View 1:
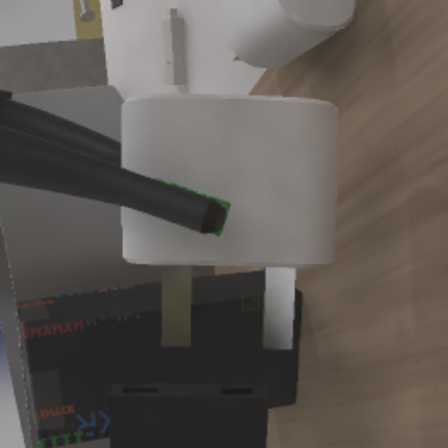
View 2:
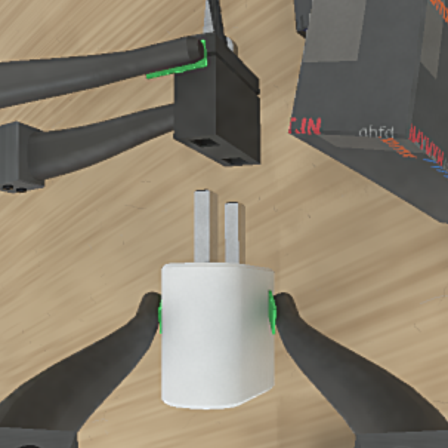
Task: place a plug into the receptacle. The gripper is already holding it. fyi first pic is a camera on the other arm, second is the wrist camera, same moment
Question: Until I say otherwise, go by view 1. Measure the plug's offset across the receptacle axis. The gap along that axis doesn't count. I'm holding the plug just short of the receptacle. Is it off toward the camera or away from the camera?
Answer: It's off toward the camera.
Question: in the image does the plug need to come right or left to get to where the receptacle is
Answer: left
